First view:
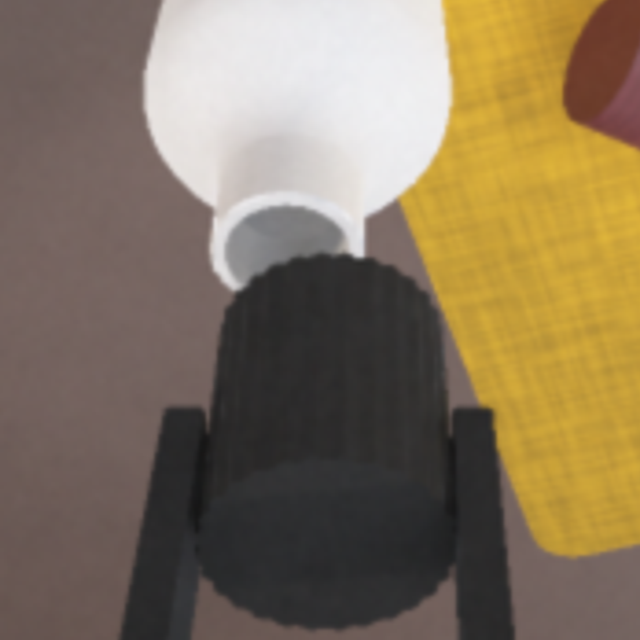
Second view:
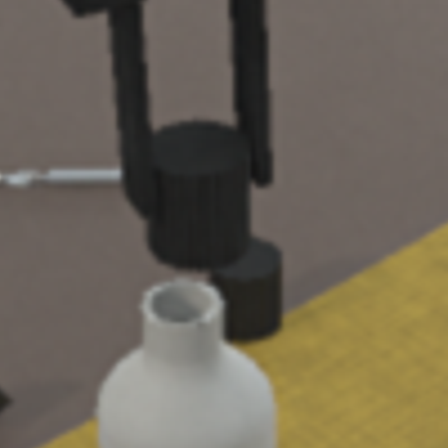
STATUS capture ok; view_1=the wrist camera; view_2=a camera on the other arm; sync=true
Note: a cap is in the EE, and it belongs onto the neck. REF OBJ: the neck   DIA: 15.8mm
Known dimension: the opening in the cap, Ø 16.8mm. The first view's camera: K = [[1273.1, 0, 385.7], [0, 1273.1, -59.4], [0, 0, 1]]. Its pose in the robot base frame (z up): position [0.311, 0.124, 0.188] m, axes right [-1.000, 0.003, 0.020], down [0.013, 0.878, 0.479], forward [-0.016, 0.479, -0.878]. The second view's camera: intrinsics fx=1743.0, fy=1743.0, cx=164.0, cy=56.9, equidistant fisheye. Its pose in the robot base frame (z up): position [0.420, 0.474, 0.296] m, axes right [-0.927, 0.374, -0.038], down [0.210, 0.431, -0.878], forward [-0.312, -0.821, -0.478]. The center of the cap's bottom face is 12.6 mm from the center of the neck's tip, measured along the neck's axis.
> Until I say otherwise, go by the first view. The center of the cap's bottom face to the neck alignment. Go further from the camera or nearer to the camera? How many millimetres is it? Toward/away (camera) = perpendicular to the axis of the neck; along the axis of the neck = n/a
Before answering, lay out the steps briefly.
The first view: leading end at x=331, y=336, neck at x=287, y=254
The second view: leading end at x=199, y=242, neck at x=181, y=302
Let g be the gap along the axis, d the offset away from the first view's camera, and s the offset to the right in the first view
s ≈ 4.7 mm
In the first view it looks 7.2 mm out along the axis: 0.68 g + 0.74 d - 0.02 s = 7.2
In the second view it looks 11.8 mm out along the axis: 0.8 g - 0.57 d + 0.18 s = 11.8
Solving: g = 12.5 mm, d = -1.6 mm
So: 1.6 mm further
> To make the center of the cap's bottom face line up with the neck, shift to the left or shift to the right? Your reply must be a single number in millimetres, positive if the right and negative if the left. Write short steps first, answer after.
Leading end at x=331, y=336, neck at x=287, y=254
Gap along the axis ≈ 12.6 mm
Pushed straight on, it lands at x=334, y=243
Its miss has a component of 45.9 px to the right
Scale that way ≈ 9.84 px/mm
Offset = 45.9 / 9.84 = 4.7 mm
So: -4.7
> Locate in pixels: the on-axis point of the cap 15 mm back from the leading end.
x=328, y=473
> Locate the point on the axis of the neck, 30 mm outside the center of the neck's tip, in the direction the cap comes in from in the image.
x=270, y=510
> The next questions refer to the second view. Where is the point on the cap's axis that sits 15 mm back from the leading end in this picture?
x=197, y=177
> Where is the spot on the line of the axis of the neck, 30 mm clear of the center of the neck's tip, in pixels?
x=176, y=175
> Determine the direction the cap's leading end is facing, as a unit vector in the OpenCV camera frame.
[0.04, 0.88, 0.48]
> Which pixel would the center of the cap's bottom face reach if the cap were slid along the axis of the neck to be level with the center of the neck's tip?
x=201, y=293
